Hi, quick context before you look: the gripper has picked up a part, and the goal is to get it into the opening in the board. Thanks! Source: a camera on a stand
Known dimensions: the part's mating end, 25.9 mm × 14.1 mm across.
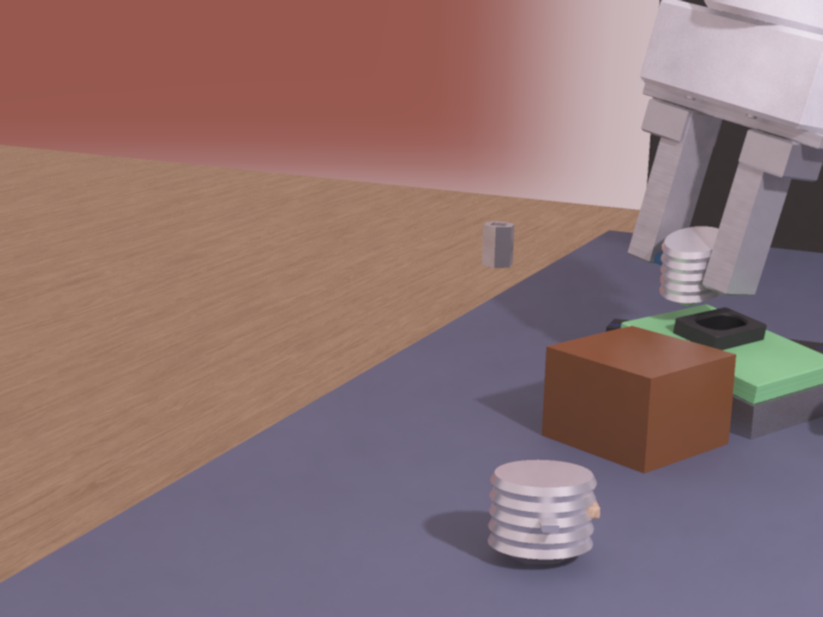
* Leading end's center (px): (692, 299)
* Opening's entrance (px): (721, 321)
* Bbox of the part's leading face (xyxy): [678, 293, 706, 306]
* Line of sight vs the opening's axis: 71°
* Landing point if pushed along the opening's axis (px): (691, 307)
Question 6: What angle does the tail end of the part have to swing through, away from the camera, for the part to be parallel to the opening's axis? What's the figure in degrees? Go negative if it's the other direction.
8
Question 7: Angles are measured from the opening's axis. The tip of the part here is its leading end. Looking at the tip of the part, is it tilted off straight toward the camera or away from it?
Away
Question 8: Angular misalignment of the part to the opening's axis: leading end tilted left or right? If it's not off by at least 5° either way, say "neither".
Right
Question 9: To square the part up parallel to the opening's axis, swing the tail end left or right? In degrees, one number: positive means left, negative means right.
-6
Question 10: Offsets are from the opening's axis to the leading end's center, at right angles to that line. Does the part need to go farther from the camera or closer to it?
Closer to the camera, by 11 mm.
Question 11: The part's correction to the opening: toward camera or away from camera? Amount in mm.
Toward camera, 11 mm.
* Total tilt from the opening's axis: 11°
